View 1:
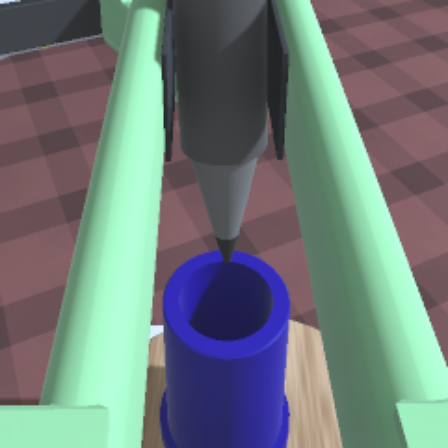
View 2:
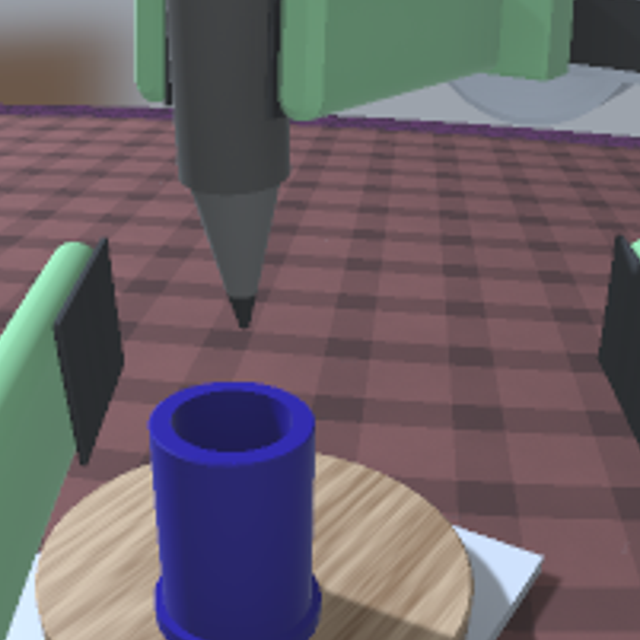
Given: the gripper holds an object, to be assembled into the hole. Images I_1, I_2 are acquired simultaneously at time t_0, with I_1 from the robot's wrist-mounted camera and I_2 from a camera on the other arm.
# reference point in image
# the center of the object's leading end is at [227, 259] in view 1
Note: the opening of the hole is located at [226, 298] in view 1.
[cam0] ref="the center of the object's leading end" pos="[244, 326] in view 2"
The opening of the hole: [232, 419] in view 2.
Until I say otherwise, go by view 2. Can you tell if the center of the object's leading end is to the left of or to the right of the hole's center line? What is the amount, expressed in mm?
2.4 mm right
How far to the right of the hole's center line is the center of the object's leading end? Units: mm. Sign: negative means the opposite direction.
2.4
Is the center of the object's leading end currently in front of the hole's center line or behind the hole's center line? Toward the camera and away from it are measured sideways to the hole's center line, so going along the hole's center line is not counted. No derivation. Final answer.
Behind
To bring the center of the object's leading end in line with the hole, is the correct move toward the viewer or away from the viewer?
Toward
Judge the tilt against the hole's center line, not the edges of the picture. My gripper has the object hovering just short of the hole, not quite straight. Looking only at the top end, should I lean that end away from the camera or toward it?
Away from the camera.
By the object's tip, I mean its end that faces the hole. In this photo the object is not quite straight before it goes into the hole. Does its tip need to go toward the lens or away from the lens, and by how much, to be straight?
Toward the lens, 8°
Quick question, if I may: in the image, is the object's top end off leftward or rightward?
It is off 3° leftward.
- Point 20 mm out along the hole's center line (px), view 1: [227, 235]
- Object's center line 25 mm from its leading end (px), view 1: [224, 158]
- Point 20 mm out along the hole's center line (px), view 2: [230, 317]
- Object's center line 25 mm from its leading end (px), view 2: [235, 195]
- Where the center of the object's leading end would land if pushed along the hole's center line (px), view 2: [245, 410]
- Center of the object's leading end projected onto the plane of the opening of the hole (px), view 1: [226, 313]
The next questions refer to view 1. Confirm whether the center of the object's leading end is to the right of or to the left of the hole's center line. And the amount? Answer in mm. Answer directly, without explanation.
0.1 mm right
